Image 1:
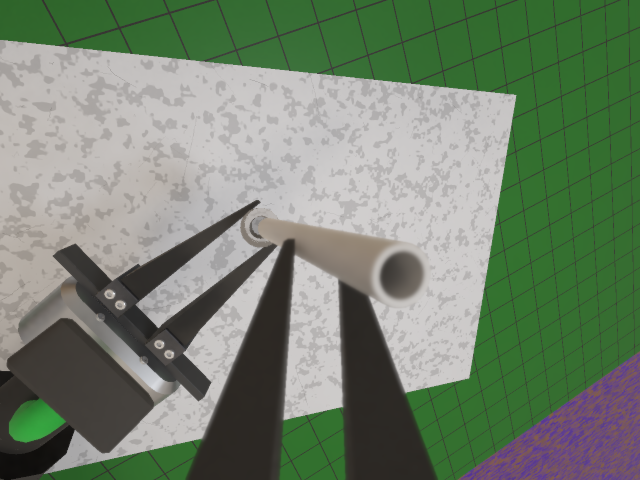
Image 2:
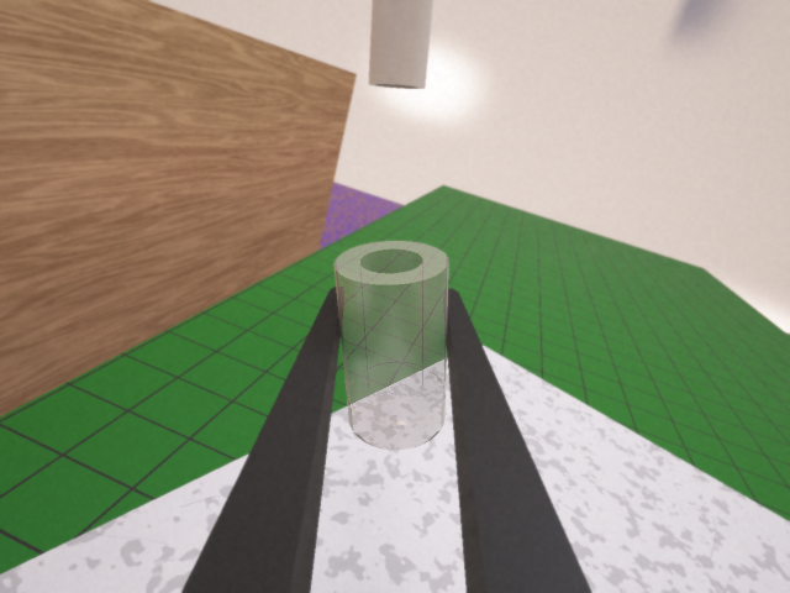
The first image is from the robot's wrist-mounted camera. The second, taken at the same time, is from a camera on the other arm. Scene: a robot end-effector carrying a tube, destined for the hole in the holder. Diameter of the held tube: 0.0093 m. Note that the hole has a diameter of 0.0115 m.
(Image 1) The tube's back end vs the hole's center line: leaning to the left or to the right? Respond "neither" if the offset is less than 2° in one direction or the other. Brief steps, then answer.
Tip at (268, 228)
50 mm back along its center line: (292, 236)
If it were straight, that would be at (267, 236)
The difference has a component of 24.6 px to the right
At about 3.17 px/mm, that's 24.6 / 3.17 = 7.8 mm
Its back end leans asin(7.8 / 50) = 9° that way, so its tip points to the left
Answer: right

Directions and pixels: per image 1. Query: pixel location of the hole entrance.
(260, 227)

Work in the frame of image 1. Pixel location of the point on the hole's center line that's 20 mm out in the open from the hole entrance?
(259, 229)

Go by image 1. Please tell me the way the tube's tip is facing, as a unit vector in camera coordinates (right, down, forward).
[-0.28, -0.08, 0.96]

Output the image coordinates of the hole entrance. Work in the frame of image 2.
(391, 260)

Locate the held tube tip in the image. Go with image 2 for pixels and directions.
(397, 86)

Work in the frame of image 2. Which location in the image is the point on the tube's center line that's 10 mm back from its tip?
(401, 15)

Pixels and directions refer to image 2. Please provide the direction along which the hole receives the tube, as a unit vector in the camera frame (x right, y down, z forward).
[0.03, 0.89, 0.45]

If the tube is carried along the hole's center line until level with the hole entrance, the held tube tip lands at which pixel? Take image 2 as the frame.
(401, 252)

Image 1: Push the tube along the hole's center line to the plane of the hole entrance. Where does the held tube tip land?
(268, 225)

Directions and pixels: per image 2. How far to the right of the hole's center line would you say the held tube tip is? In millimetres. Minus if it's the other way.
1.9

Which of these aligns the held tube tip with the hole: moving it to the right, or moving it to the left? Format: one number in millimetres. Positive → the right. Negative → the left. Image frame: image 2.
-1.9

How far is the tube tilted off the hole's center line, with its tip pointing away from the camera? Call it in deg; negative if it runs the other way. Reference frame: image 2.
-7

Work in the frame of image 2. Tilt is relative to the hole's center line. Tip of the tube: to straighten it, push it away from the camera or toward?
Away

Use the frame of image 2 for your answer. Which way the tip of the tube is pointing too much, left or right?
It points too much to the left.

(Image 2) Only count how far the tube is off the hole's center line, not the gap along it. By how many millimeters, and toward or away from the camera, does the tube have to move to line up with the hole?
3.9 mm toward the camera.

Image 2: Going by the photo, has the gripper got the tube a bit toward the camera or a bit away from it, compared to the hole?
A bit away from the camera, 3.9 mm.
